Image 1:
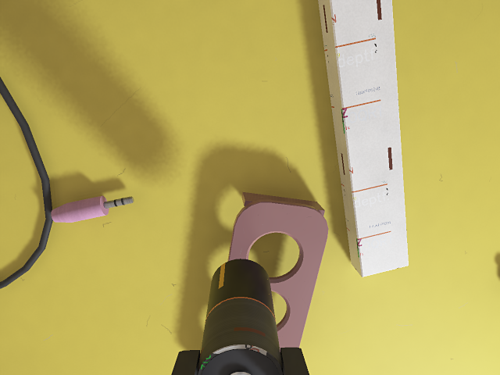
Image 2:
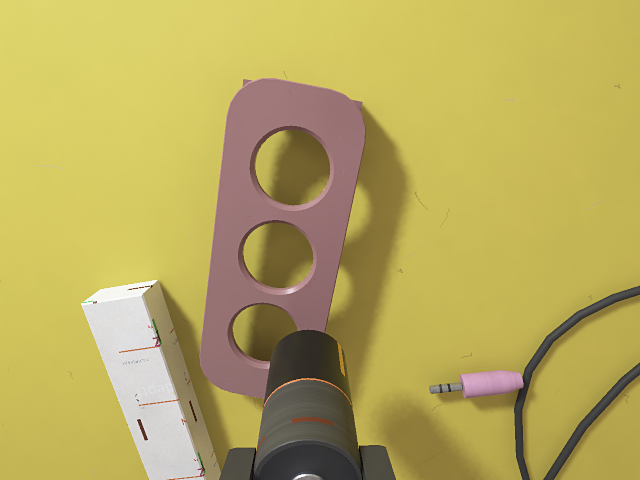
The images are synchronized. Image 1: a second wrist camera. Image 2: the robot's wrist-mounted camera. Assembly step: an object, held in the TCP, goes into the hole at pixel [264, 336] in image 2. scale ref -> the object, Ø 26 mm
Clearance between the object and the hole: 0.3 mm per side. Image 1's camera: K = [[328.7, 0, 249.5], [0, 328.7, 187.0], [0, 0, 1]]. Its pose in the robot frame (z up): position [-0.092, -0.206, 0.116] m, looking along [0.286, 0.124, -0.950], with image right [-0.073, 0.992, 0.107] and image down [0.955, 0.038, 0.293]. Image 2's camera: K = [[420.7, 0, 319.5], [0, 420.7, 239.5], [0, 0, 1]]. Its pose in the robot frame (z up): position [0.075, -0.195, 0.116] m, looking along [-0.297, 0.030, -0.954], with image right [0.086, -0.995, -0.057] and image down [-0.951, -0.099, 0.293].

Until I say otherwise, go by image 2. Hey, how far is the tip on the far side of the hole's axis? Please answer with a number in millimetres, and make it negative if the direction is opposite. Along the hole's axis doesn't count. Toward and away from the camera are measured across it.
-6
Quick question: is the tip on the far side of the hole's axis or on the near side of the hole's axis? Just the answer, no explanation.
Near side
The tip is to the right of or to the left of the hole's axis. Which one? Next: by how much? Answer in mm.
18 mm right
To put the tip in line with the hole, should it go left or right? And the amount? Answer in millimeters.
18 mm left
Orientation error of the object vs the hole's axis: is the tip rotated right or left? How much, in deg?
4.6° left
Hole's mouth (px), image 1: (275, 257)
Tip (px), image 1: (240, 284)
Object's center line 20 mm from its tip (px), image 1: (240, 314)
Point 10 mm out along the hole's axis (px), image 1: (278, 268)
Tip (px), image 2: (308, 362)
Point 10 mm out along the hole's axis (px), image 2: (259, 350)
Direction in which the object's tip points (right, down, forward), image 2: [-0.03, -0.29, 0.96]
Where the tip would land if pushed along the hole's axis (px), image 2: (312, 335)
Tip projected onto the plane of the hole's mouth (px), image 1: (237, 262)
